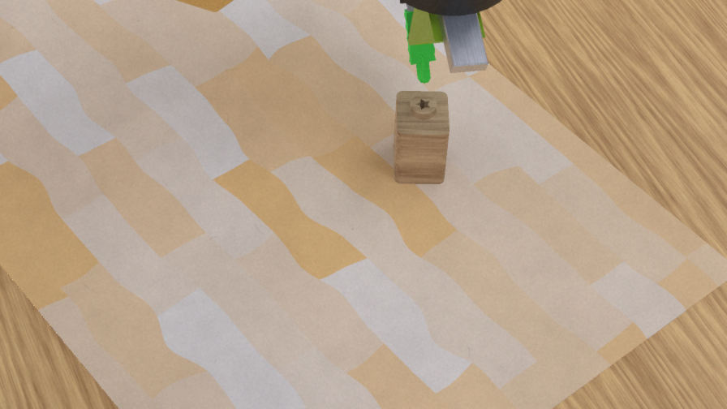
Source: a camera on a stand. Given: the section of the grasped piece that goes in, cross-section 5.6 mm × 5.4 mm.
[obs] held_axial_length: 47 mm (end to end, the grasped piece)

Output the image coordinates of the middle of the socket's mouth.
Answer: [423, 104]
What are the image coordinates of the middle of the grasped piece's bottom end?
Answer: [424, 82]
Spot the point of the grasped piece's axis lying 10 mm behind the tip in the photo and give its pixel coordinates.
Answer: [422, 60]
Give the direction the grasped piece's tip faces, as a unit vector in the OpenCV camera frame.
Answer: [0.12, 0.86, 0.50]
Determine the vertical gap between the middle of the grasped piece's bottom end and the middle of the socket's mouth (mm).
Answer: 7.5
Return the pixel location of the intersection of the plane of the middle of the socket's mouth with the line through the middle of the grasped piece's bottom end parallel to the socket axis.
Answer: [423, 94]
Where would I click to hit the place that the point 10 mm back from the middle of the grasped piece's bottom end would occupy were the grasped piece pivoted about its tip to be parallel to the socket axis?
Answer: [426, 65]
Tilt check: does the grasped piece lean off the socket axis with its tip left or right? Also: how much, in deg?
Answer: 10 deg right
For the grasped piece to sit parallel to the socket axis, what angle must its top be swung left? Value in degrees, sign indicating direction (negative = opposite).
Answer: -10
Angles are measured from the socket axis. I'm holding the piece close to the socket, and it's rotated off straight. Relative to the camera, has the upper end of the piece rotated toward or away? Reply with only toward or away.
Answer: away
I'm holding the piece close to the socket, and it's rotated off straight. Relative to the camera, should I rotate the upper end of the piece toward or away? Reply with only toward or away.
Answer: toward
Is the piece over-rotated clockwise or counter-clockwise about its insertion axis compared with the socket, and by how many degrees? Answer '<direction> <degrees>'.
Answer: counter-clockwise 11
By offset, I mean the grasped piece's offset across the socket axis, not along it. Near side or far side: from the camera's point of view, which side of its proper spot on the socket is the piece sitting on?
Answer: Far side
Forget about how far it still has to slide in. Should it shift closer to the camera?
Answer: Yes
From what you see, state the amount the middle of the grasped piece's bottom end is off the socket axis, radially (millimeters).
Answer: 5.9
